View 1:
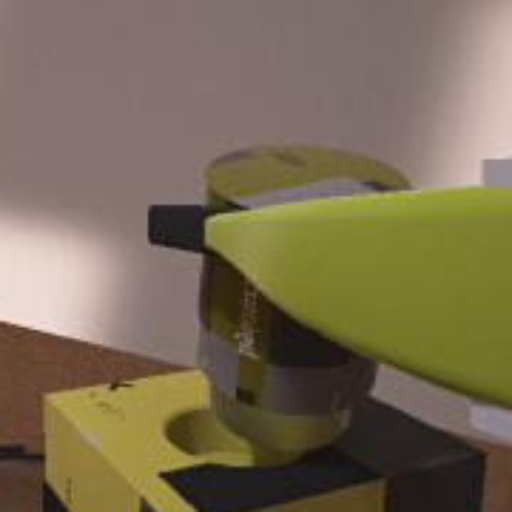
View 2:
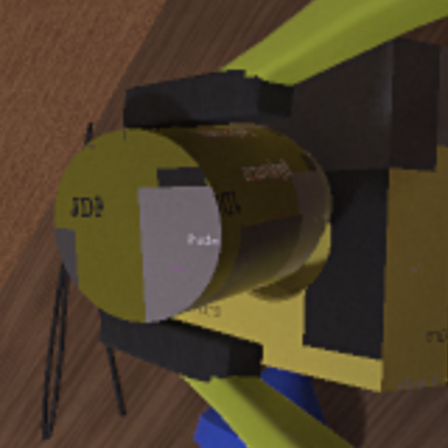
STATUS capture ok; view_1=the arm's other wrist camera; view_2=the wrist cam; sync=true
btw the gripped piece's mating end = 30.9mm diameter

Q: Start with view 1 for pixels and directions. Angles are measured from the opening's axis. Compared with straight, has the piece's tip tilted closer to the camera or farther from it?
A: Farther from the camera.
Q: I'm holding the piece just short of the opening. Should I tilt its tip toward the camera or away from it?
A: Toward the camera.
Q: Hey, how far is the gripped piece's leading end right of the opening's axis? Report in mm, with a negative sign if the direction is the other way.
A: 9.3
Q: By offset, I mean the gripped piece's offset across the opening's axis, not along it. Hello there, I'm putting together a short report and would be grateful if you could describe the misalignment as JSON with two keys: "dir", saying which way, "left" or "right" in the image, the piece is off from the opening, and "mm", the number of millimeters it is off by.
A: {"dir": "right", "mm": 9.3}
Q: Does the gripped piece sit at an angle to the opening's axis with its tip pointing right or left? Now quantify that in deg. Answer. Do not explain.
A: left, 2.5°
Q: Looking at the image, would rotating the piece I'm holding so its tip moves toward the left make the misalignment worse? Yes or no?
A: Yes
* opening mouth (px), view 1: [234, 431]
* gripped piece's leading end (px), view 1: [277, 405]
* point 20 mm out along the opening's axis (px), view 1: [237, 348]
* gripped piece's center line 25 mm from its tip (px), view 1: [288, 312]
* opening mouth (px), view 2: [270, 236]
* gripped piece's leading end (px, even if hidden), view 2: [266, 200]
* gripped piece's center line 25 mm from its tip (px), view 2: [212, 210]
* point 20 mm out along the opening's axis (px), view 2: [211, 234]
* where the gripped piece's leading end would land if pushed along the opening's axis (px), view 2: [285, 201]
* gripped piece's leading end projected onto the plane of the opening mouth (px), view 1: [276, 432]
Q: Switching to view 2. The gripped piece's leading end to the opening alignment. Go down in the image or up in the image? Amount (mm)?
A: down, 8.8 mm
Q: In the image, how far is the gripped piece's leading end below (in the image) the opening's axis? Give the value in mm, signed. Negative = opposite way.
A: -8.8
